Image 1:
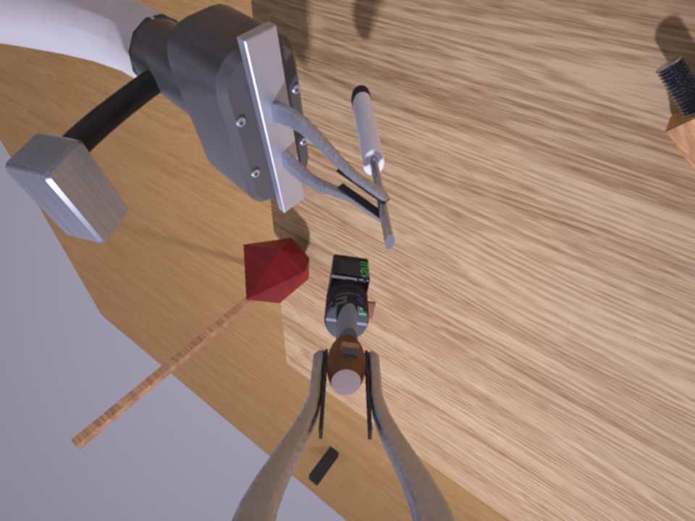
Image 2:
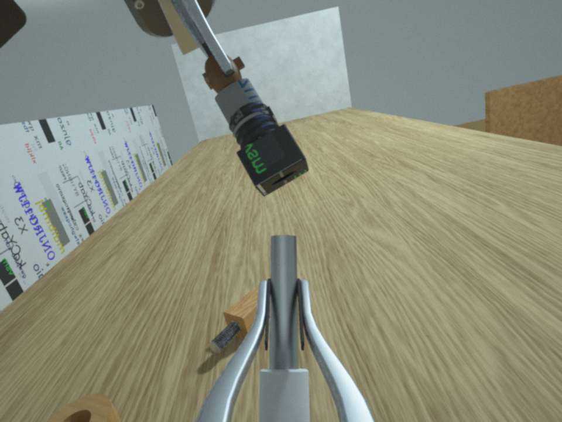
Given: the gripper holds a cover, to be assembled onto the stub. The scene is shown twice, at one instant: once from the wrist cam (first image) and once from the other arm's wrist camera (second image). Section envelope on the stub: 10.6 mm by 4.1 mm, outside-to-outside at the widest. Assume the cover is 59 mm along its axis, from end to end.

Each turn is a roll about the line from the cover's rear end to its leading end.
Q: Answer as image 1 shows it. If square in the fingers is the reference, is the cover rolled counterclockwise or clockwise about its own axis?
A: clockwise

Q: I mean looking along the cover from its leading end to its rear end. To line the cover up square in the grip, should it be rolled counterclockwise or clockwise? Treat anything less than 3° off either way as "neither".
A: clockwise

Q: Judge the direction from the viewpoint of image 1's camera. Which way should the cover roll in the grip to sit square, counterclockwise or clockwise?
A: counterclockwise

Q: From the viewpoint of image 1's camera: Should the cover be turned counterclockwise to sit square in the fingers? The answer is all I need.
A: yes
